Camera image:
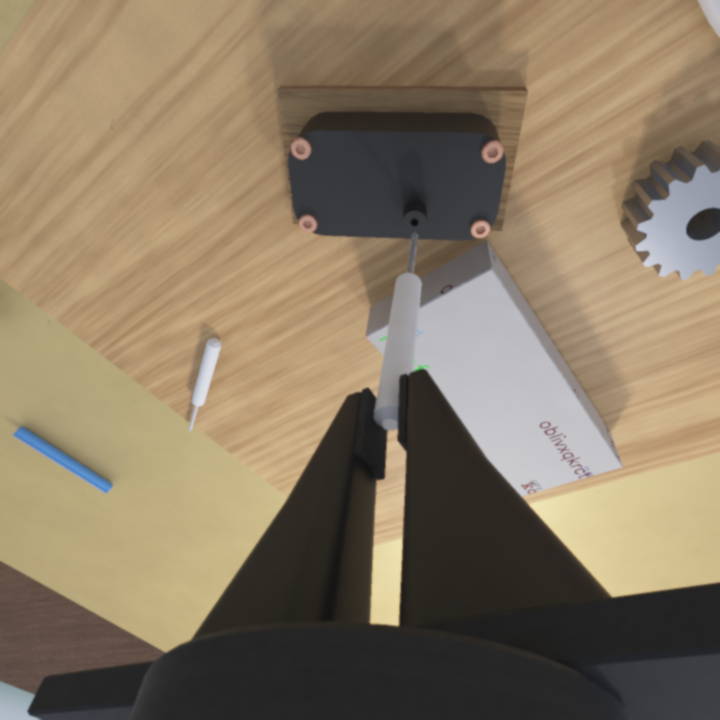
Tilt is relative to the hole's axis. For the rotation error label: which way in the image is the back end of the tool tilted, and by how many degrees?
Left, 2.2°

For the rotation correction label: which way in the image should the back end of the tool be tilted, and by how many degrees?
Right, 2.2°

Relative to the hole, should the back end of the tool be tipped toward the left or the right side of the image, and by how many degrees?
Toward the right side, 2.2 degrees

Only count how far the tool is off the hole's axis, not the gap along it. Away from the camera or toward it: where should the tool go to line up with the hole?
Toward it
